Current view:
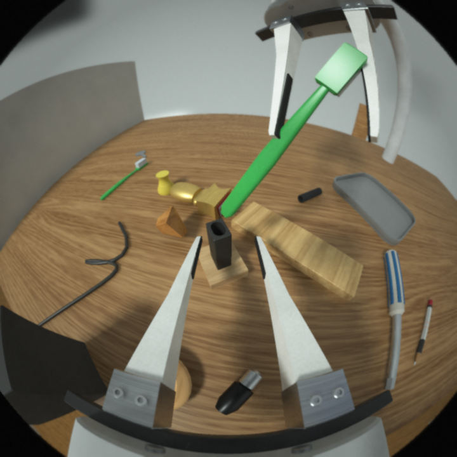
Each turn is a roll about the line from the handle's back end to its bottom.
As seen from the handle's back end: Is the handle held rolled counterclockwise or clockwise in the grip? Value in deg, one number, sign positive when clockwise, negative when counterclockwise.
-15
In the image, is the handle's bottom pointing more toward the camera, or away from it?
Away
